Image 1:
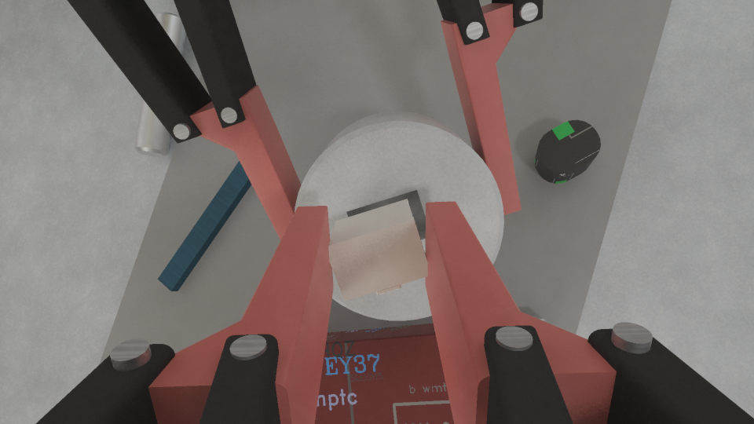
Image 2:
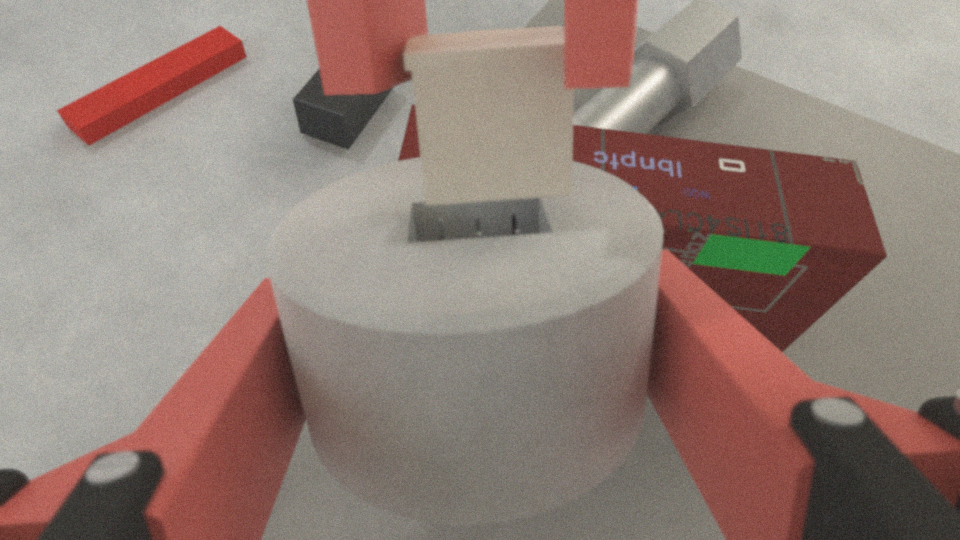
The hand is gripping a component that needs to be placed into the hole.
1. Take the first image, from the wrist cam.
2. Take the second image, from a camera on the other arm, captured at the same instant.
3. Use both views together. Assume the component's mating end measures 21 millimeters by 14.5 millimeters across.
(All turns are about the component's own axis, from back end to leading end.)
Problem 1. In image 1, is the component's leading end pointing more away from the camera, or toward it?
Away
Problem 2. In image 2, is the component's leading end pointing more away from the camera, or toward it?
Away
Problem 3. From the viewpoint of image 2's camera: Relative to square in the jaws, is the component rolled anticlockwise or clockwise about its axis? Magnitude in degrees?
Anticlockwise, 16°
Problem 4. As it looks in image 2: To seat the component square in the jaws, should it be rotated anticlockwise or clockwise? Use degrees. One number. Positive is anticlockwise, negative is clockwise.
-16
